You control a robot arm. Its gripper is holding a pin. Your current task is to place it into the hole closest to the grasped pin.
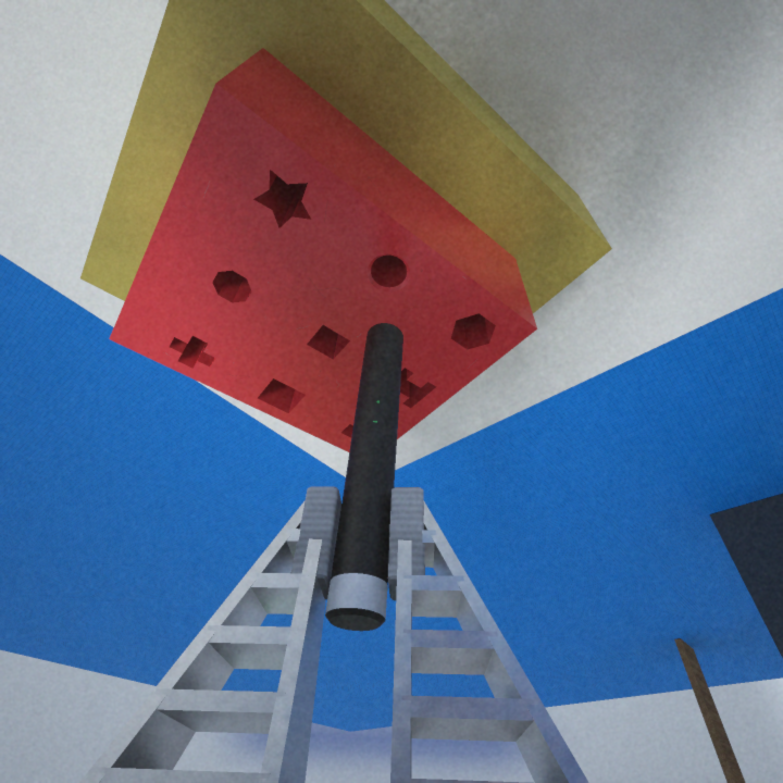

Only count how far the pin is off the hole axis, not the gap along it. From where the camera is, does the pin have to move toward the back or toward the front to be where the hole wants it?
front

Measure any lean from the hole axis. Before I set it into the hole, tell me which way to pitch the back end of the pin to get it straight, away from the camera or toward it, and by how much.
Toward the camera by 2°

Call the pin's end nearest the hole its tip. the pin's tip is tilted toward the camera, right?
yes

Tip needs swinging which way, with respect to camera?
Away from the camera.
